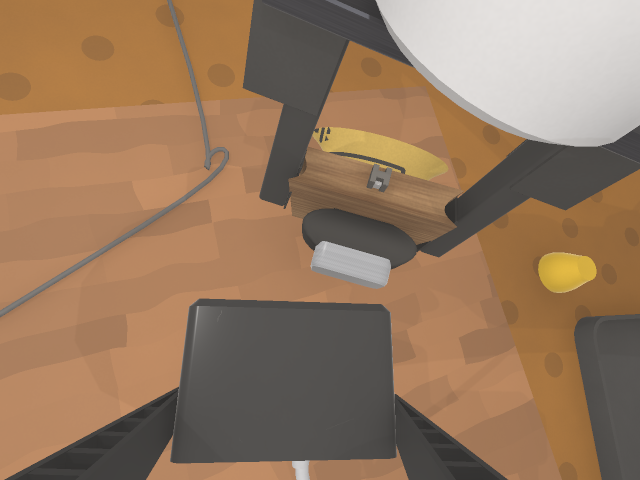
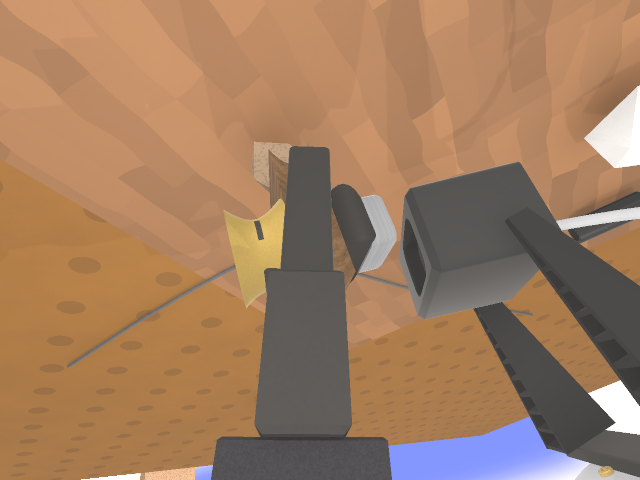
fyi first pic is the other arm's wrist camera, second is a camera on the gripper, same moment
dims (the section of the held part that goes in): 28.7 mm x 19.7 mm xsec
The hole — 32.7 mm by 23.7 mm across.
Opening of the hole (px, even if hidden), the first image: [304, 307]
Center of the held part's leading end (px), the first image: [346, 277]
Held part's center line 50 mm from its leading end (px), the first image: [377, 160]
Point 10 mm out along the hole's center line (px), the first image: [305, 278]
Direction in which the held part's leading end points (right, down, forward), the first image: [-0.27, 0.94, -0.21]
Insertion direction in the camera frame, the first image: [-0.02, 0.96, -0.30]
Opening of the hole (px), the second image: [413, 258]
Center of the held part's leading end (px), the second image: [378, 232]
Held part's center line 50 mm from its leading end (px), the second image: [246, 262]
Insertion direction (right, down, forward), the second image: [0.97, -0.23, -0.05]
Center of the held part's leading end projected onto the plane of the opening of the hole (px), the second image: [410, 225]
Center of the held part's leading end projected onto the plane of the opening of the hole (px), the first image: [346, 310]
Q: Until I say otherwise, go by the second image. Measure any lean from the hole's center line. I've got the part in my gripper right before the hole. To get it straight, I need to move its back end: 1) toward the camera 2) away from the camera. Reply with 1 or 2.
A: 2
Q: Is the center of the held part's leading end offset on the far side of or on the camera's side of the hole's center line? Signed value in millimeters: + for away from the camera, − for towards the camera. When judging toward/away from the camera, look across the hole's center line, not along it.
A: -11.5
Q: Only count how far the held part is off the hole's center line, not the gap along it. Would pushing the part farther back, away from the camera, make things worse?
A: No
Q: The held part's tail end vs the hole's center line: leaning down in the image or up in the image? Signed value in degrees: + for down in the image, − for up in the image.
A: -0.1
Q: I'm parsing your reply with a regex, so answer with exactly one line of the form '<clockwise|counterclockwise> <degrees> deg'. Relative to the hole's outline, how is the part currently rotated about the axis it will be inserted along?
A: clockwise 3.7 deg
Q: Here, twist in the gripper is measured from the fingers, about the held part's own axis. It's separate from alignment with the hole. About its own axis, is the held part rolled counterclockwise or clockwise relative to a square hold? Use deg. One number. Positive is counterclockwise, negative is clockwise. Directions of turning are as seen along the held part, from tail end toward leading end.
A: -10.2
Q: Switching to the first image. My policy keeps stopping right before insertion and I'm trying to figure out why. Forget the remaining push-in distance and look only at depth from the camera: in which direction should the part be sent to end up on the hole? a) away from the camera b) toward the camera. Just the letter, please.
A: b
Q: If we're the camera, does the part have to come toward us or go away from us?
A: toward us
